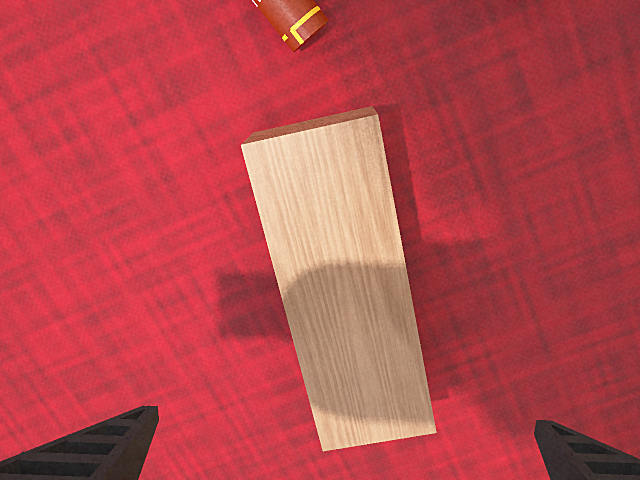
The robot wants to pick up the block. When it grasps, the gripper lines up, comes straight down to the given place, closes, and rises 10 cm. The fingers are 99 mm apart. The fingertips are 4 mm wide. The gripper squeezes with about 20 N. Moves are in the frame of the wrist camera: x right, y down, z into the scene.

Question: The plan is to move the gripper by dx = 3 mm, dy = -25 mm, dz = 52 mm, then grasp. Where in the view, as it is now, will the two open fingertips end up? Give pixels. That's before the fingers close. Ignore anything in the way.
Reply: [209, 298] and [485, 307]

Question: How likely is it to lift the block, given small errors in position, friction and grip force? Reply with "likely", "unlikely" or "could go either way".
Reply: could go either way

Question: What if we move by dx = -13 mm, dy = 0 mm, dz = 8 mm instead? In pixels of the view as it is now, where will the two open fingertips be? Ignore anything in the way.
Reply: [120, 404] and [476, 417]

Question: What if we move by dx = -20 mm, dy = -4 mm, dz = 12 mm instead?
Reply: [100, 384] and [445, 396]

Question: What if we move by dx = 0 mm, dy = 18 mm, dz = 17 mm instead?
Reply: [175, 455] and [512, 468]

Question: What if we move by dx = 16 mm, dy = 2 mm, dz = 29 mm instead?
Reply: [236, 389] and [550, 400]

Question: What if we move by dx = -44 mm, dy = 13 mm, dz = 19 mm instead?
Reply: [30, 435] and [361, 447]

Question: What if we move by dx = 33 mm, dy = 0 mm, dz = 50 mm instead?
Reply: [291, 368] and [572, 378]
